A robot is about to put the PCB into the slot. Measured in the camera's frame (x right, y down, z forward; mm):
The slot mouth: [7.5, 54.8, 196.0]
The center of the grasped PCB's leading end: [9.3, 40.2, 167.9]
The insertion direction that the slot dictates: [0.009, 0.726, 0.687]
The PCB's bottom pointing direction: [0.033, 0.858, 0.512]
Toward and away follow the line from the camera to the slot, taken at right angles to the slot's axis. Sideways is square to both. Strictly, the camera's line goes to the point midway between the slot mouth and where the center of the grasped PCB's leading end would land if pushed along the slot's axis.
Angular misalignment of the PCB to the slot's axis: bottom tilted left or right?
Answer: Right

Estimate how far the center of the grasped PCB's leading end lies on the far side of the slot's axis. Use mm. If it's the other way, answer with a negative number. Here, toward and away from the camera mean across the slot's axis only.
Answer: -10

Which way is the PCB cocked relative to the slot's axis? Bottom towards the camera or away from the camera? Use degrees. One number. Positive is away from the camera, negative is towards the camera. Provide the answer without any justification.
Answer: -12

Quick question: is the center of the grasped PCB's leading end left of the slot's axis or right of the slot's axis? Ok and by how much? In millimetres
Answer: 3 mm right
